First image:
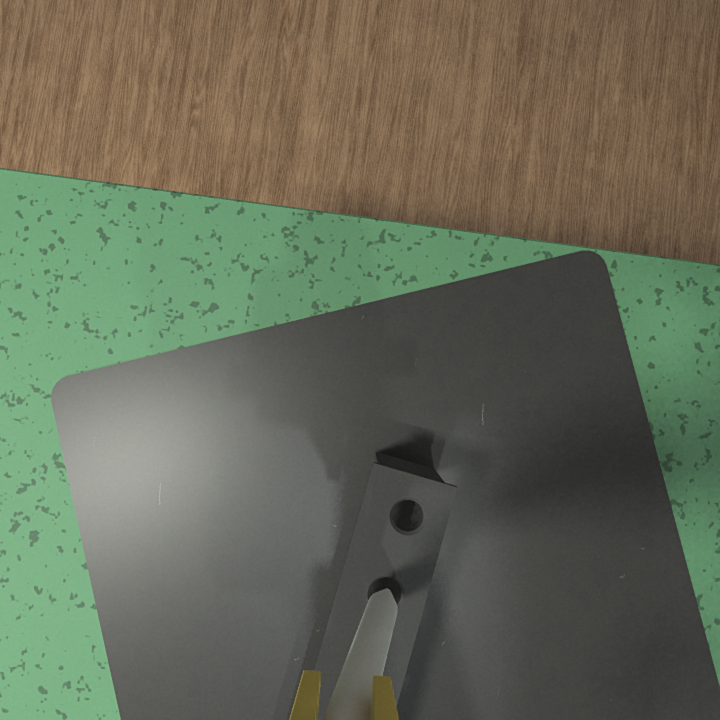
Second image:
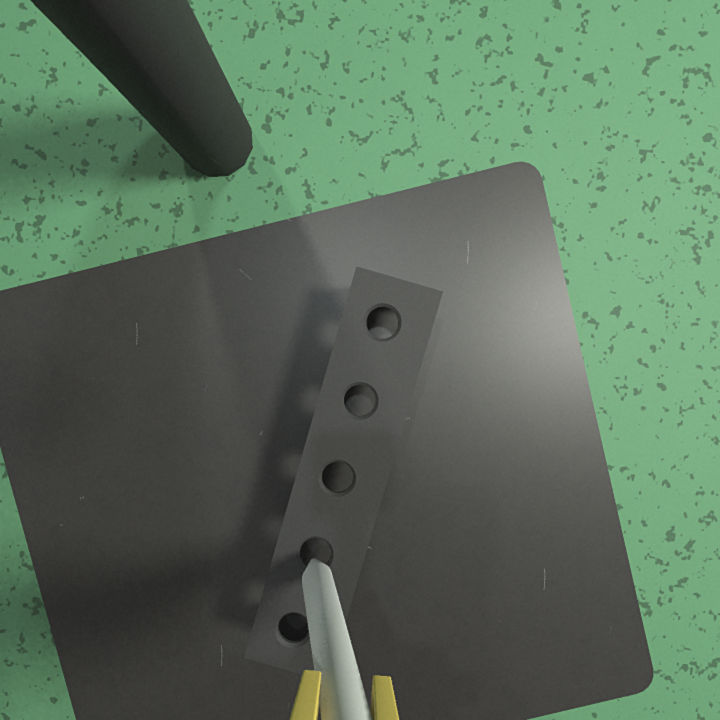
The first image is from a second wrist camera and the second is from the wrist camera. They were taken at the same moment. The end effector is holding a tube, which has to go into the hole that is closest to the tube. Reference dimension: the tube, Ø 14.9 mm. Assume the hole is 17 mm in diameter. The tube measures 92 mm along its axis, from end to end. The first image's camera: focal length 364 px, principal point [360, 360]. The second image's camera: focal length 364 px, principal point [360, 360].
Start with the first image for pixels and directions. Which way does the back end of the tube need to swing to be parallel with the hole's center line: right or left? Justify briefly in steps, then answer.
Leading end at [387, 592]
50 mm back along its center line: [365, 662]
If it were straight, that would be at [397, 669]
The difference has a component of 30.9 px left
At about 2.53 px/mm, that's 30.9 / 2.53 = 12.2 mm
Its back end leans asin(12.2 / 50) = 14° that way, so its leading end points right
Final answer: right
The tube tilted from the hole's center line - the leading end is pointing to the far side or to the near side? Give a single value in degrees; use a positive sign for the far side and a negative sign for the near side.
3
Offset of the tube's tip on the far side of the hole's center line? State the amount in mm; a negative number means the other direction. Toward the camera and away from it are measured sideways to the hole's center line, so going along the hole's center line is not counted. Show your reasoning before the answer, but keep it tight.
The first image: leading end at [387, 592], hole at [386, 594]
The second image: leading end at [313, 561], hole at [314, 554]
Let g be the gap along the axis, d the offset away from the first image's camera, and s the offset to the right in the first image
s ≈ 0.8 mm
In the first image it looks -1.1 mm out along the axis: 0.52 g + 0.86 d = -1.1
In the second image it looks 3.4 mm out along the axis: 0.51 g - 0.81 d + 0.29 s = 3.4
Solving: g = 2.1 mm, d = -2.6 mm
Final answer: -2.6
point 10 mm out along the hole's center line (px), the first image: [387, 606]
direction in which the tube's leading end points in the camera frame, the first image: [0.25, 0.06, 0.97]
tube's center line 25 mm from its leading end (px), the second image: [320, 593]
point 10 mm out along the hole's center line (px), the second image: [312, 565]
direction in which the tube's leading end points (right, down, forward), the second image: [-0.25, -0.06, 0.97]
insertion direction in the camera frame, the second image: [0.00, -0.03, 1.00]
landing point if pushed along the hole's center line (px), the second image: [314, 559]
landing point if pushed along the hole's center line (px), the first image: [387, 589]
